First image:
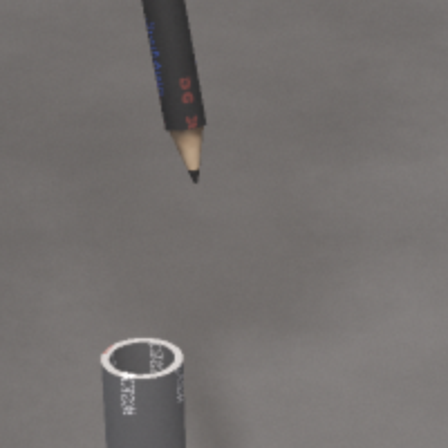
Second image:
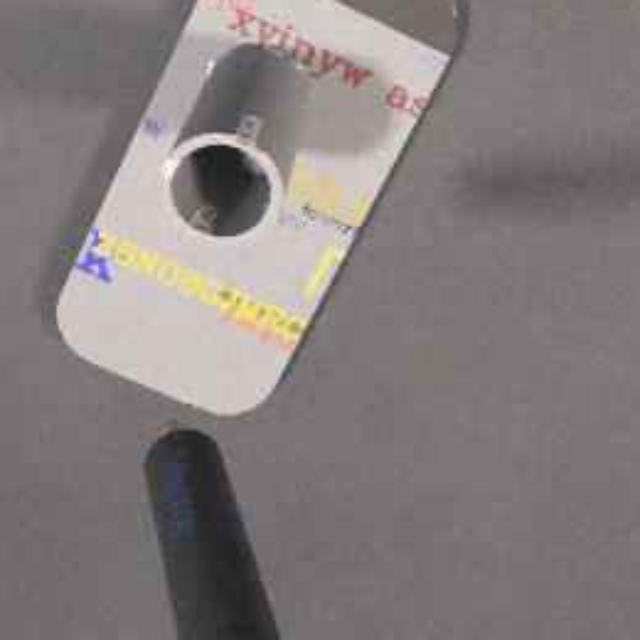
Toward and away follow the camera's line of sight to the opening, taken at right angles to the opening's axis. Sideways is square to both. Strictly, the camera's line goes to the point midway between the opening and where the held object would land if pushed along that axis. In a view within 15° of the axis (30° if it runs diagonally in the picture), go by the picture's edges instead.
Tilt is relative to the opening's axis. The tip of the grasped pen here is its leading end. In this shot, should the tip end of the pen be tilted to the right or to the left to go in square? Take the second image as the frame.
It should be tilted to the right.
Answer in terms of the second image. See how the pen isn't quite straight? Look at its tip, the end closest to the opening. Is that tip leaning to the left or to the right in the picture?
Left
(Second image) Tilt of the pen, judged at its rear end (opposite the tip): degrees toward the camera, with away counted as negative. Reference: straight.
13°
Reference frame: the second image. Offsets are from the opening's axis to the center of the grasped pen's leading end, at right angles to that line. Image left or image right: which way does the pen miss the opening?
Image right
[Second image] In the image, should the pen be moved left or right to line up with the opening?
Left
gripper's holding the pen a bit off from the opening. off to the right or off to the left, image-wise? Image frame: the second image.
to the right
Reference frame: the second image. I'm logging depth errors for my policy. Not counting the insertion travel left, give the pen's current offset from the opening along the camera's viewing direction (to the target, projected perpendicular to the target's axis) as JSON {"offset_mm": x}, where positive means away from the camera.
{"offset_mm": 11.7}
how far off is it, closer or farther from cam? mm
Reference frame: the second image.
farther, 11.7 mm
